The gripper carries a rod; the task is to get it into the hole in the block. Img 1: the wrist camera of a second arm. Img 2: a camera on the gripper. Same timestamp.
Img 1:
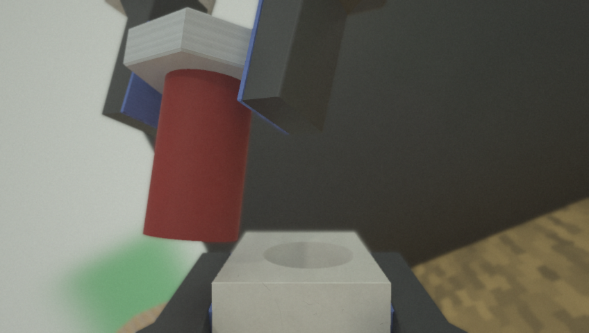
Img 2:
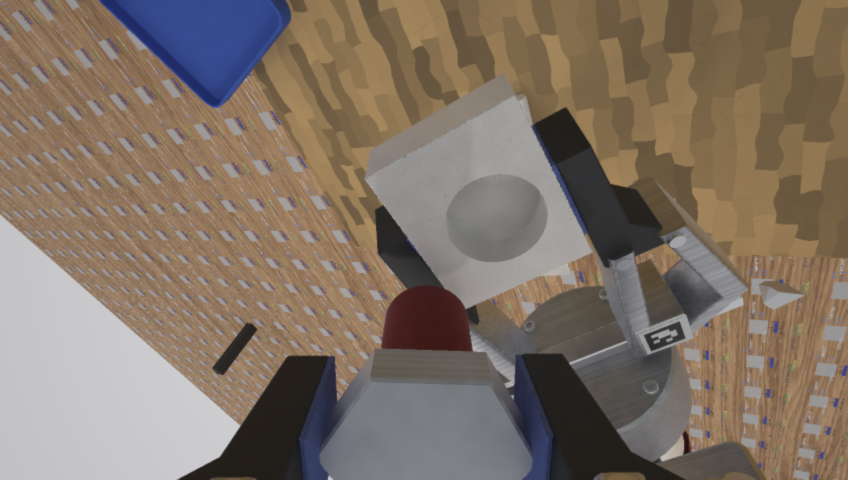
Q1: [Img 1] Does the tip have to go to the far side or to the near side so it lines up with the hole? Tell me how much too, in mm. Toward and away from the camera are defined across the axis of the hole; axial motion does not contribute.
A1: 9.7 mm to the far side
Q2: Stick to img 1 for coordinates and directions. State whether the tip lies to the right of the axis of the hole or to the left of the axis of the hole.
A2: Left
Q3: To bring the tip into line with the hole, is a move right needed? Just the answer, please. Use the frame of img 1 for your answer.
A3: Yes
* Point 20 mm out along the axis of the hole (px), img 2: [508, 268]
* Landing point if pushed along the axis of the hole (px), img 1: [192, 269]
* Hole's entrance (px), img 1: [308, 253]
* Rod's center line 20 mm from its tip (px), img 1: [202, 154]
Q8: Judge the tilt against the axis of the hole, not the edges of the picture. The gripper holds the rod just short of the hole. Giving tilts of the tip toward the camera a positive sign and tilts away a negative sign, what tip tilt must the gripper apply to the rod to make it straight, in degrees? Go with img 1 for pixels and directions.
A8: -9°
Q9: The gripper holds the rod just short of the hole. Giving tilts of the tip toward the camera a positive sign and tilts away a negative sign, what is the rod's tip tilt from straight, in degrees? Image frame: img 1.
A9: +9°
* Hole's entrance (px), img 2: [496, 220]
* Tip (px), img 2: [426, 322]
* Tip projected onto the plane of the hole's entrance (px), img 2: [426, 301]
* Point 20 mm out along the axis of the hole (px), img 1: [308, 182]
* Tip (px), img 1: [191, 236]
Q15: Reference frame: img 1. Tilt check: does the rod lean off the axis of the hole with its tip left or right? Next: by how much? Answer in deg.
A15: 6° left
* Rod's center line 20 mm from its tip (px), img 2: [426, 369]
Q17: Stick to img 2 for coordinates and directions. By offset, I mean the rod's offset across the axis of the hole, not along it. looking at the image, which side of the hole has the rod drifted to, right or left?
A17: left
